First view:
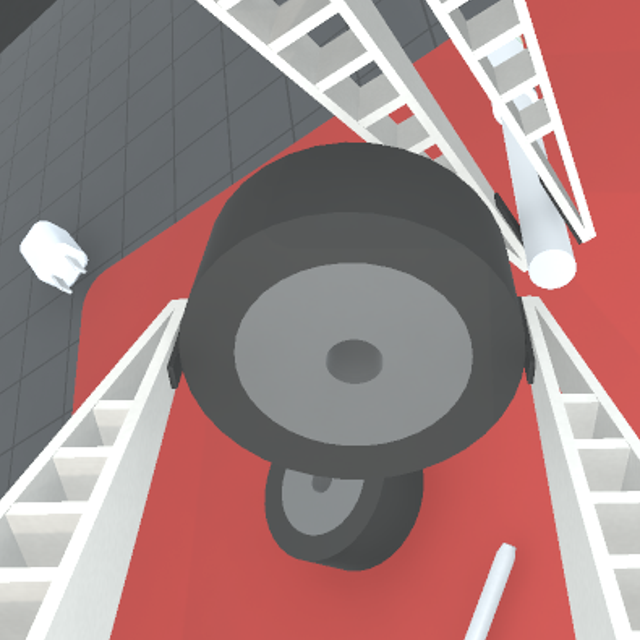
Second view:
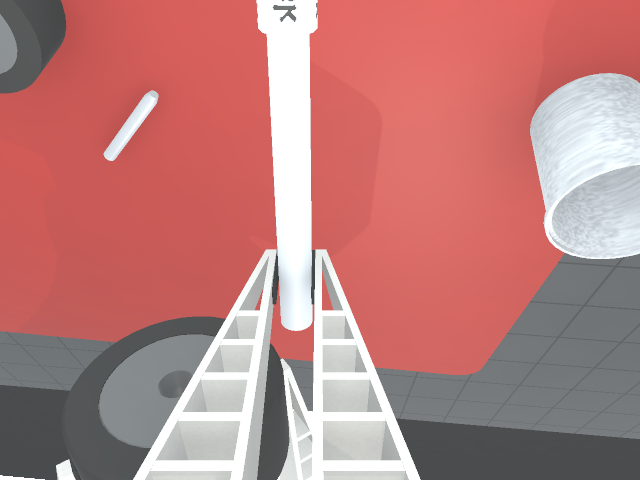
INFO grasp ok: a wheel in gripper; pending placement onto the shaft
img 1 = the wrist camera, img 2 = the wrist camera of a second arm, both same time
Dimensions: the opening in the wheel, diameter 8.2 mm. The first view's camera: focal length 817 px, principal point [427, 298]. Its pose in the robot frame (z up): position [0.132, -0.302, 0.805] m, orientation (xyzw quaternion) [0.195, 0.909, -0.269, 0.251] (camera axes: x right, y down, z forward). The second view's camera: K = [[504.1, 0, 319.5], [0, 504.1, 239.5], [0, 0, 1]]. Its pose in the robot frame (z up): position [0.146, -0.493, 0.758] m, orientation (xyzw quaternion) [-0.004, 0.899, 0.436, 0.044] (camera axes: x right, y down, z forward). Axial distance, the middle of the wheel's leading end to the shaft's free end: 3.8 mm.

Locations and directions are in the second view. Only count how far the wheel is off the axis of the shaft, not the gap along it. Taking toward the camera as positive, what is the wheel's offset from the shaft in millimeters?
11.8 mm

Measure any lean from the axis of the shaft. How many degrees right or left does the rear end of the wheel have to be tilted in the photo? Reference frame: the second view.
2° left.

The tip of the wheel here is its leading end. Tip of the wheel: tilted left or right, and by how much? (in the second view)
Left by 2°

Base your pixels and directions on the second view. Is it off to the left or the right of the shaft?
left

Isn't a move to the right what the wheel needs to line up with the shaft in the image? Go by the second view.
Yes

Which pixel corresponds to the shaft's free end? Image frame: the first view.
[552, 269]

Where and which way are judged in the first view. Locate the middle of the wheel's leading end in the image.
[359, 278]

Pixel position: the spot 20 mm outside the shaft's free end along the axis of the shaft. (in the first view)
[569, 345]

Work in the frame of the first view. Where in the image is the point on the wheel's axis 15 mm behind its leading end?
[356, 335]

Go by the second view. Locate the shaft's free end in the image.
[296, 320]

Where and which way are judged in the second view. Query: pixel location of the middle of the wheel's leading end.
[176, 383]

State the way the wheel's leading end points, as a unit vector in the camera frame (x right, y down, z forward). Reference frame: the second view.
[-0.03, -0.85, -0.52]

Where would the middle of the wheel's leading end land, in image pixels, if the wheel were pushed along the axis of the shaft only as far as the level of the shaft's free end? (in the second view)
[173, 371]

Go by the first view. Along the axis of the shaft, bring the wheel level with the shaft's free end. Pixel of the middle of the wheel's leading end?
[360, 265]
